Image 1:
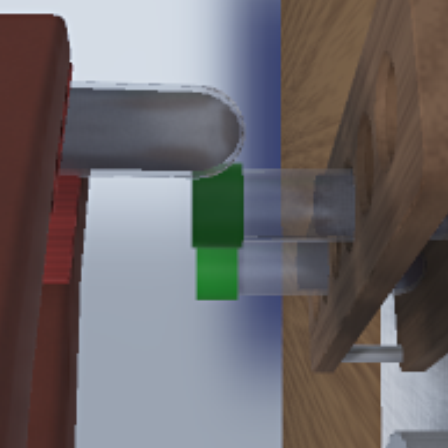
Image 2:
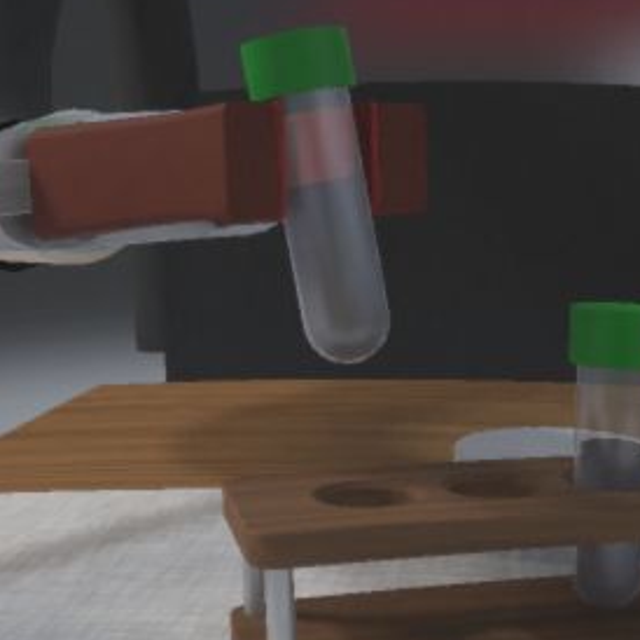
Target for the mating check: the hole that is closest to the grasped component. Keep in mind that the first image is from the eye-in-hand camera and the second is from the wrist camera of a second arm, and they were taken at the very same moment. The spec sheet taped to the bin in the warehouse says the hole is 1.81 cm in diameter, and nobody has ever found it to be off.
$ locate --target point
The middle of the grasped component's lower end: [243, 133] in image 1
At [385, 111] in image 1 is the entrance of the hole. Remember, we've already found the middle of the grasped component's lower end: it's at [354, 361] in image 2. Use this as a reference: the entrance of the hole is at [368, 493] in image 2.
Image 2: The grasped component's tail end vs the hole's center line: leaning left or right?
Left
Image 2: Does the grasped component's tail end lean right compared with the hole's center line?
No
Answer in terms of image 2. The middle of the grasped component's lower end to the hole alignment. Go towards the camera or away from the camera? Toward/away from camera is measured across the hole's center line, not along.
Towards
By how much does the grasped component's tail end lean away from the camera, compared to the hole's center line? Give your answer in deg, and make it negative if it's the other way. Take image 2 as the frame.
0
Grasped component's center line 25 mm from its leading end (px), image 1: [92, 128]
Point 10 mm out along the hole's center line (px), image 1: [326, 112]
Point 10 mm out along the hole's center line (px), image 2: [367, 440]
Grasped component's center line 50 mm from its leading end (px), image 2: [304, 94]
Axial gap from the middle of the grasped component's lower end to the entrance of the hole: 24.2 mm
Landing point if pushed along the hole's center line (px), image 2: [357, 488]
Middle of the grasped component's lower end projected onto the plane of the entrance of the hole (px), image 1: [388, 132]
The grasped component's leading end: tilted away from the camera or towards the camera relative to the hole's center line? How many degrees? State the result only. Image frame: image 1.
Away, 9 degrees
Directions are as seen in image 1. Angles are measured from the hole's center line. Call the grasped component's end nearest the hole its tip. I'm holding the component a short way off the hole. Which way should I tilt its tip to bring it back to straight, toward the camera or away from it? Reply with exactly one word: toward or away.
toward
